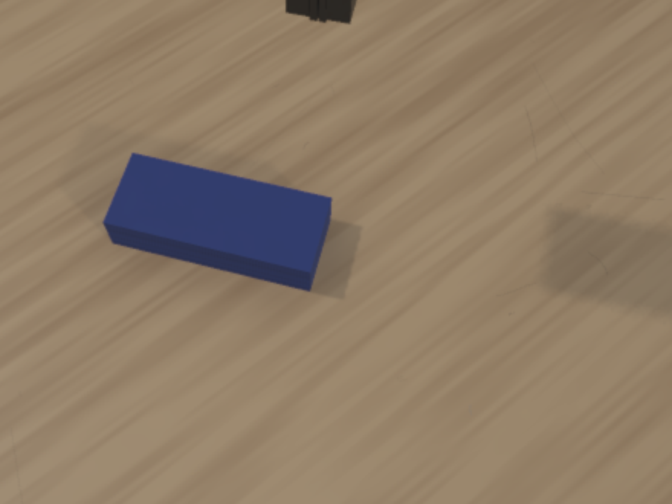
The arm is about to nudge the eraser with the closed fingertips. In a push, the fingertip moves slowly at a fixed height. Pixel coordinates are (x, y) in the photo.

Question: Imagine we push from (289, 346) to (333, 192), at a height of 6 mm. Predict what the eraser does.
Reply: It slides, and turns counterclockwise by about 50° (seen from above).
